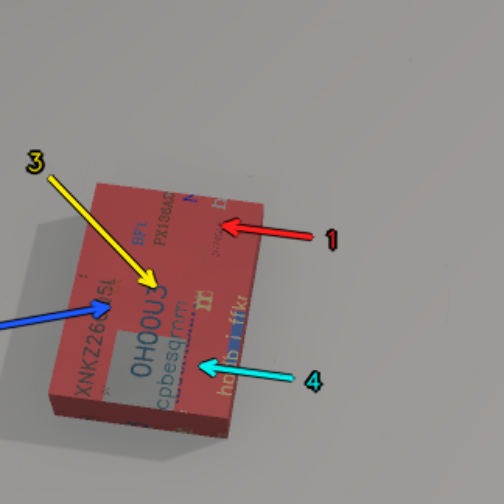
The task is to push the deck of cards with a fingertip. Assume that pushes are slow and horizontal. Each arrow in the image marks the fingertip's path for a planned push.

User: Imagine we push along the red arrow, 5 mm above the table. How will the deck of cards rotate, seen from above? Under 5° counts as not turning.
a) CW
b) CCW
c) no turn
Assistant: b
